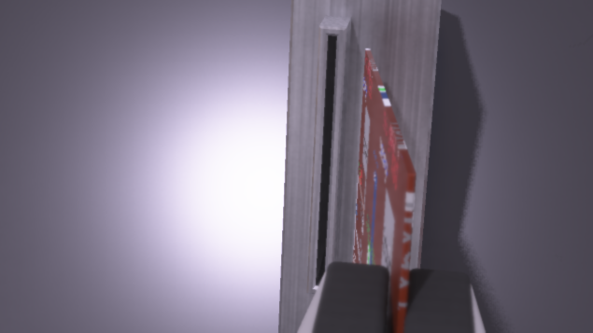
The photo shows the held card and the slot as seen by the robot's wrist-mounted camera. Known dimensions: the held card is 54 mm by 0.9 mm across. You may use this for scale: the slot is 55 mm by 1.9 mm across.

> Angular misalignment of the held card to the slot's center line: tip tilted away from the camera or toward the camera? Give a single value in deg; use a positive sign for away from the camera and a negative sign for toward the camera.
5

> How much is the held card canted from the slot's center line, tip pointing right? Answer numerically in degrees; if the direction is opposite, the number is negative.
-6

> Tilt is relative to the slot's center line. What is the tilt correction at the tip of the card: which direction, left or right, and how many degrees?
Right, 6°

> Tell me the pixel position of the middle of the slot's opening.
[325, 166]

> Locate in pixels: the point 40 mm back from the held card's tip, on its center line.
[371, 253]

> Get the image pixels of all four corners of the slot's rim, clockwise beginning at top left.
[327, 38], [336, 39], [323, 285], [315, 284]

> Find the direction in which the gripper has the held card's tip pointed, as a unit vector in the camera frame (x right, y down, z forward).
[-0.05, -0.17, 0.98]

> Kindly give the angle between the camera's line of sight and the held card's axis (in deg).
17°

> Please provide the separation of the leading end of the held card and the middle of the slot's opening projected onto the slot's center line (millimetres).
3.1 mm

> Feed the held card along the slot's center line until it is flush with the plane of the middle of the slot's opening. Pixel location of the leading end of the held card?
[360, 174]
